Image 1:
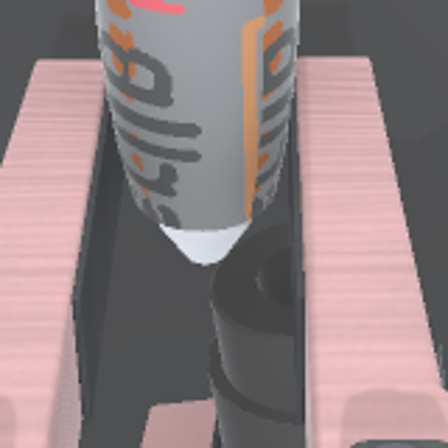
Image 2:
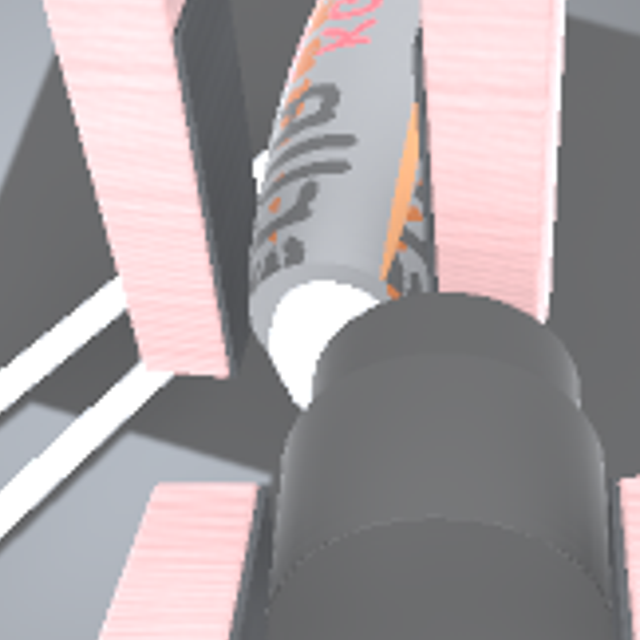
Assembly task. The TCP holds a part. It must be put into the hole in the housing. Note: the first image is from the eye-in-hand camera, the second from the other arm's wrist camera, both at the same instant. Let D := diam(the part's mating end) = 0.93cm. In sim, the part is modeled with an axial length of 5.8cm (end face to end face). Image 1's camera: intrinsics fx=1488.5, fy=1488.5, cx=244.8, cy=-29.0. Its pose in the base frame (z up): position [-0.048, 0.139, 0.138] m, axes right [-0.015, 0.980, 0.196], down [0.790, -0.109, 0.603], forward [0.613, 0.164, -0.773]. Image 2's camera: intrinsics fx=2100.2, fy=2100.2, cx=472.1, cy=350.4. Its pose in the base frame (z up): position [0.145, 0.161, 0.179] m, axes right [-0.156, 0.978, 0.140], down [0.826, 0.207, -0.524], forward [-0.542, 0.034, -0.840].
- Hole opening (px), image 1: (311, 273)
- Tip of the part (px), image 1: (206, 250)
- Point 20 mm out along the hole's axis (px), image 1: (283, 90)
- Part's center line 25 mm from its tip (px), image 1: (198, 28)
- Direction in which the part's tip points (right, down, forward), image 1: [0.01, 0.89, 0.46]
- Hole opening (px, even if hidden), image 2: (445, 390)
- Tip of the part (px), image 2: (316, 395)
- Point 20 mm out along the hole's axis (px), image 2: (449, 223)
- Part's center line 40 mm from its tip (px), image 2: (399, 67)
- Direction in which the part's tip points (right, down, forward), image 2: [-0.13, 0.72, -0.68]
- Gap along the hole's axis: 2.3 mm
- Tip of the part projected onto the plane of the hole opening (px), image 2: (314, 415)
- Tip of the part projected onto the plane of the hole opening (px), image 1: (209, 270)
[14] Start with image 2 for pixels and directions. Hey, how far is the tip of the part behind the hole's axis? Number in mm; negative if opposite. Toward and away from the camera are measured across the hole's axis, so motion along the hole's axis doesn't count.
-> 3.4
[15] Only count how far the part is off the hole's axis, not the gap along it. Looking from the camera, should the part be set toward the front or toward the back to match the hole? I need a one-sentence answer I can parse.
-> It should be set toward the front.
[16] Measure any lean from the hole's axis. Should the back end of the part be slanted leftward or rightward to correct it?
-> It should be slanted leftward.
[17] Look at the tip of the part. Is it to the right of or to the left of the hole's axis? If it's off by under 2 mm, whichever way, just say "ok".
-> Left
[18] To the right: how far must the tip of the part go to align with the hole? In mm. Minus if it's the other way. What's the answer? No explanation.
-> 9.7
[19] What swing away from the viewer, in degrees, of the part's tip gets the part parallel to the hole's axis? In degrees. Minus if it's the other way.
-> -5
